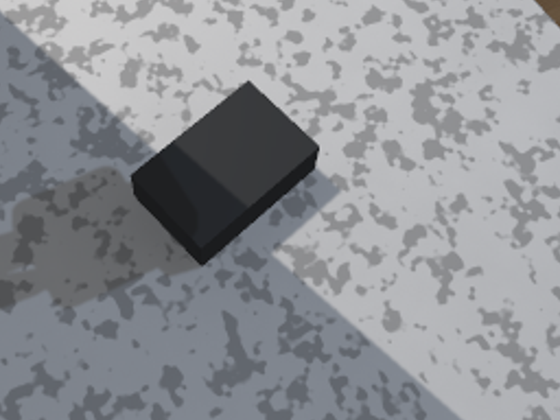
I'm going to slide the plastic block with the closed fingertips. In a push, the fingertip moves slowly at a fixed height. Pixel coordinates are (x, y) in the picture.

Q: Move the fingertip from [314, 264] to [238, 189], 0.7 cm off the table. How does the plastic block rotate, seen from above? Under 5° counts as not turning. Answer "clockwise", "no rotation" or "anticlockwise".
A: no rotation
